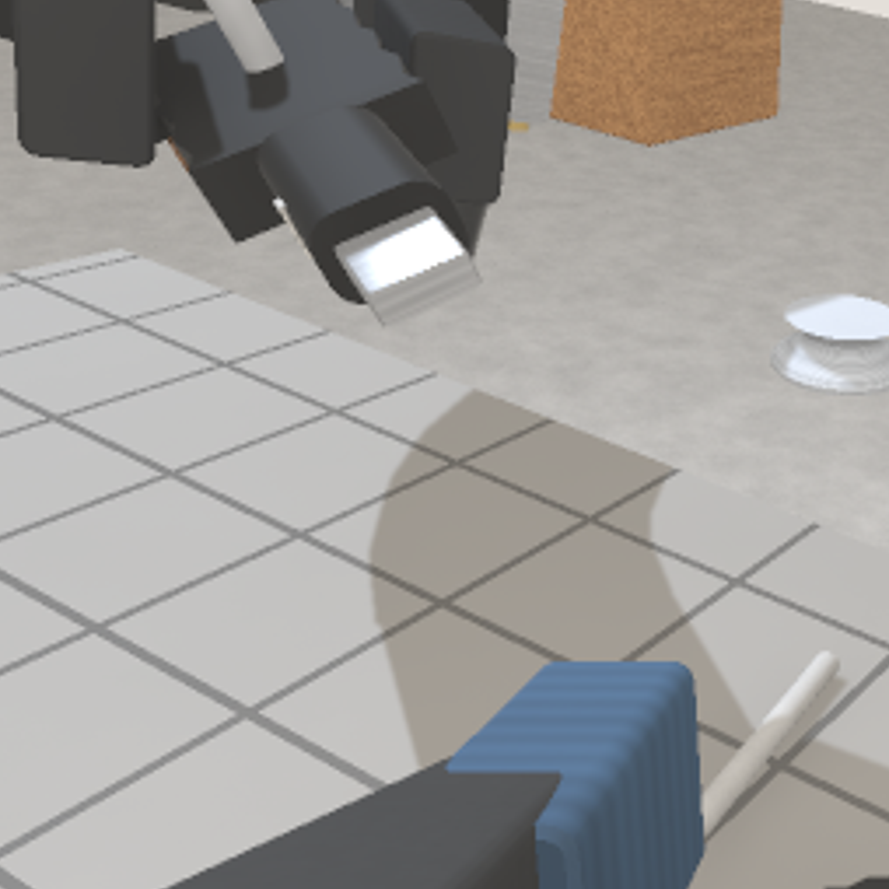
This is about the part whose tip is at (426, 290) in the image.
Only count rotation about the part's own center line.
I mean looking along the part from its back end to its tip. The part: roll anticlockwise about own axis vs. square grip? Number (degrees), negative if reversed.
-30
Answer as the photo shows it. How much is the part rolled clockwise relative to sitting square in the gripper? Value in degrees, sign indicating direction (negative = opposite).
-30
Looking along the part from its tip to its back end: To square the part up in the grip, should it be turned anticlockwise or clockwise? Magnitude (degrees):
Clockwise, 30 degrees
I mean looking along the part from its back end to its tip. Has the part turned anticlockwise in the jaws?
No
